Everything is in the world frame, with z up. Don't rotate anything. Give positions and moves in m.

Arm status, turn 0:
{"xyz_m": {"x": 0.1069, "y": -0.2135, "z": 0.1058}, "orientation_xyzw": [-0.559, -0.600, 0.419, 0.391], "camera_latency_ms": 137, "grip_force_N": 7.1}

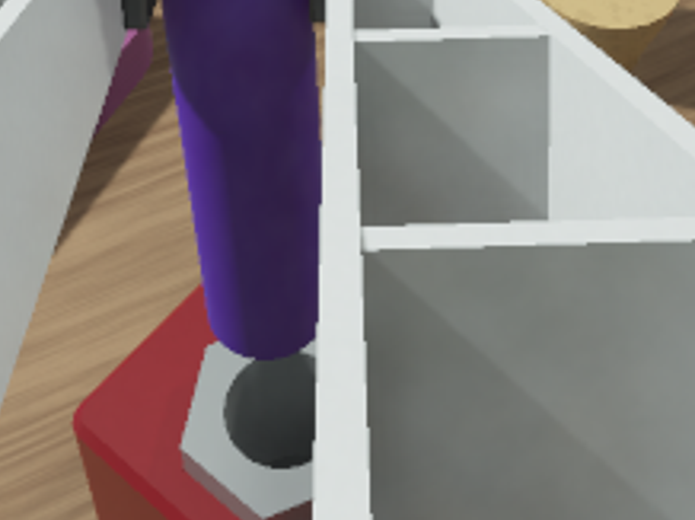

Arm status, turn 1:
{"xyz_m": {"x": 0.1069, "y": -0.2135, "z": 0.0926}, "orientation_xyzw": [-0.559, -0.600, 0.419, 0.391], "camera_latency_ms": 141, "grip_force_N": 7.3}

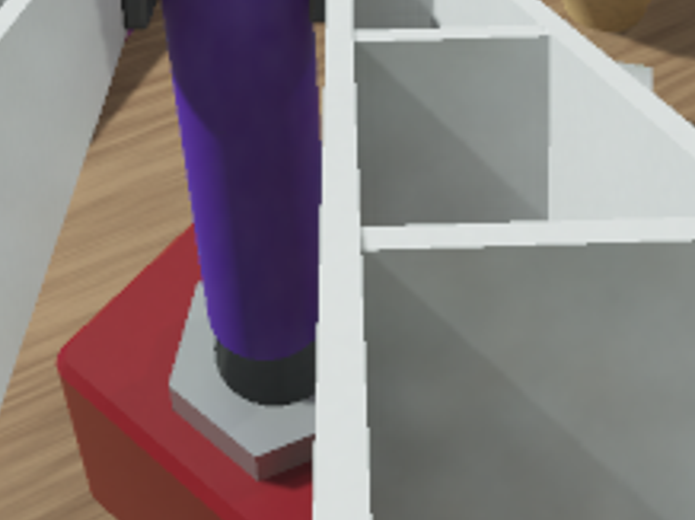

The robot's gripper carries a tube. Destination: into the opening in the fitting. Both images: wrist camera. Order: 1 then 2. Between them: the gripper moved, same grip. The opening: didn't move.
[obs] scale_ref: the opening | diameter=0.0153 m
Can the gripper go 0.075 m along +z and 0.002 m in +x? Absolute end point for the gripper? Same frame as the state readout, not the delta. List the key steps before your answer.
Now at {"x": 0.1069, "y": -0.2135, "z": 0.0926}
Move by {"x": 0.0020, "y": 0.0000, "z": 0.0750}
x: 0.1069 + 0.0020 = 0.1089
y: -0.2135 + 0.0000 = -0.2135
z: 0.0926 + 0.0750 = 0.1676
=> {"x": 0.1089, "y": -0.2135, "z": 0.1676}
